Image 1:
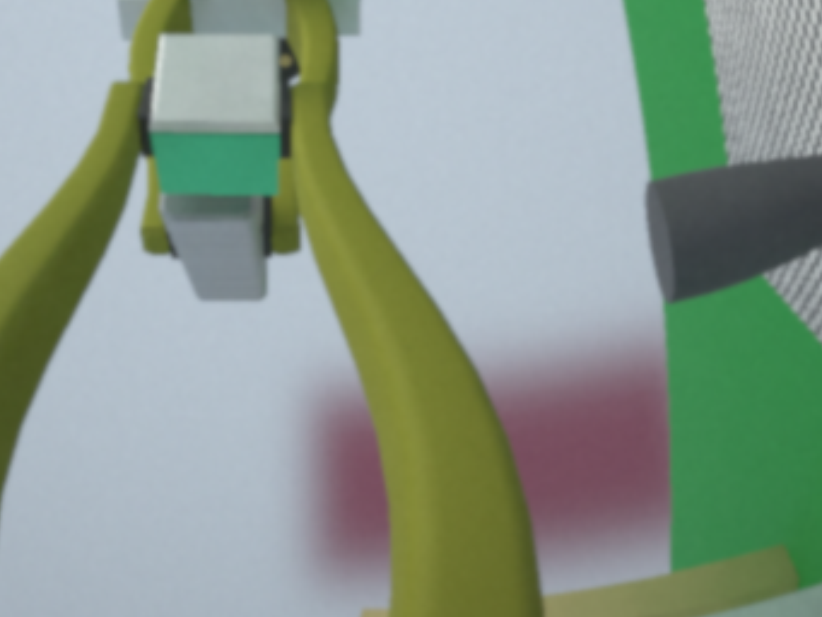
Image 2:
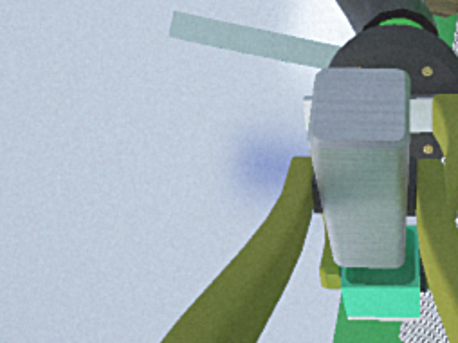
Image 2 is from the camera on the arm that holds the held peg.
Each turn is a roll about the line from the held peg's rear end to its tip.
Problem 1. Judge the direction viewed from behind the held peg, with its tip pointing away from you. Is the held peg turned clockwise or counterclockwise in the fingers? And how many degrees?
0°
